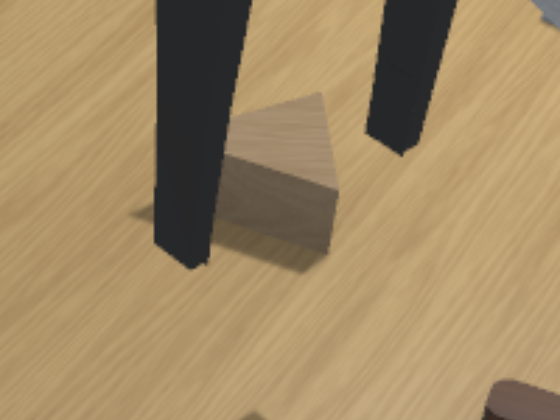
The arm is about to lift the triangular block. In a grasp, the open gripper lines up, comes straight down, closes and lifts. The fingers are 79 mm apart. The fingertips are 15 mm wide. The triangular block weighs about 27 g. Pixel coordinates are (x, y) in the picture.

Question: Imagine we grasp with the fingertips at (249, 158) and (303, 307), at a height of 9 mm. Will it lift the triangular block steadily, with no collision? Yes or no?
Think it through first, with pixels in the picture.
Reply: Way in: a finger hits the triangular block at (237, 115).
Answer: No
